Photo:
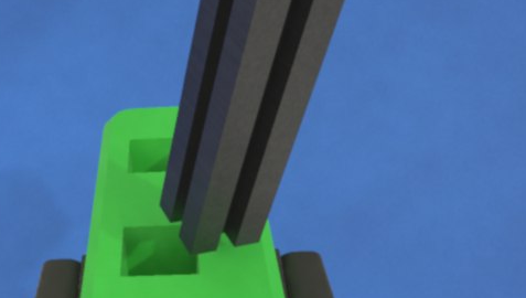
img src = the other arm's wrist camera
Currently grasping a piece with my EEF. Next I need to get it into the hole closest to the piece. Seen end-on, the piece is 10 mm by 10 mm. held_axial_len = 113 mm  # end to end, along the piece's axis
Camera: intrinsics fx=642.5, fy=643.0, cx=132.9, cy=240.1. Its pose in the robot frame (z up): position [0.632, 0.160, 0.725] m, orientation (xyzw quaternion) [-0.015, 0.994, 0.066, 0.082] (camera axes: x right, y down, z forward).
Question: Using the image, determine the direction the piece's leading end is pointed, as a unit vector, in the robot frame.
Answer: [0.20, 0.81, -0.54]

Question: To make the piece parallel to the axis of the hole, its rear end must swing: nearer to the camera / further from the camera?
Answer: further

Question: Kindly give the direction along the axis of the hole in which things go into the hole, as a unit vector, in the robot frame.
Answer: [0.00, 0.84, -0.54]

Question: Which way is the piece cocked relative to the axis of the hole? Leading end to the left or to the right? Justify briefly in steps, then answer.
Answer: Leading end at (208, 223)
20 mm back along its center line: (244, 89)
If it were straight, that would be at (208, 83)
The difference has a component of 35.7 px to the right
At about 9.01 px/mm, that's 35.7 / 9.01 = 4.0 mm
Its rear end leans asin(4.0 / 20) = 12° that way, so its leading end points to the left
Answer: left

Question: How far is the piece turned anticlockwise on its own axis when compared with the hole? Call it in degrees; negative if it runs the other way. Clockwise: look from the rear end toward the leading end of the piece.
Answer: 24

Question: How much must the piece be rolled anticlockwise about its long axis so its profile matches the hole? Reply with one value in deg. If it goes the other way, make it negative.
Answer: -24

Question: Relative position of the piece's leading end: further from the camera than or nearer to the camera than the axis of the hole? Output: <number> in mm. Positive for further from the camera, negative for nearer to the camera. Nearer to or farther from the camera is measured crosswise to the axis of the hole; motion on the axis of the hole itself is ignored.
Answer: -0.5

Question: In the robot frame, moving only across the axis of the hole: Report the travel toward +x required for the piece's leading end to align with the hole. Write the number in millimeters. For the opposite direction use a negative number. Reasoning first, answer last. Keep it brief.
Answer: Move to the right ≈ -6.6 mm, along [-0.99, -0.06, -0.09]
Move further from the camera ≈ 0.5 mm, along [0.11, -0.53, -0.84]
x: -6.6 × -0.99 + 0.5 × 0.11 = 6.6 mm
Answer: 6.6

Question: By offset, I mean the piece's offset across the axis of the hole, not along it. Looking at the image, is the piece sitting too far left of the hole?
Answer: No

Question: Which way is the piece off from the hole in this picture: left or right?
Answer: right

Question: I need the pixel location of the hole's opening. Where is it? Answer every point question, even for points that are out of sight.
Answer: (159, 249)

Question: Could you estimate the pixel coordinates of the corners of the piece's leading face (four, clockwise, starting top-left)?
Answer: (159, 205), (223, 194), (259, 242), (190, 255)

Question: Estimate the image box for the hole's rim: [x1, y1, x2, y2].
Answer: [119, 224, 199, 276]

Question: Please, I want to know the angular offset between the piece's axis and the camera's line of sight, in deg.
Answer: 51

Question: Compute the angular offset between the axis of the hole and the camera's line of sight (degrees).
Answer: 50

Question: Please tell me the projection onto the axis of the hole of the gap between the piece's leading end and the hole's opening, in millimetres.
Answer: 4.7

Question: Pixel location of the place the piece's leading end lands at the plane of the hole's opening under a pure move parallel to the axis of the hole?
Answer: (208, 250)
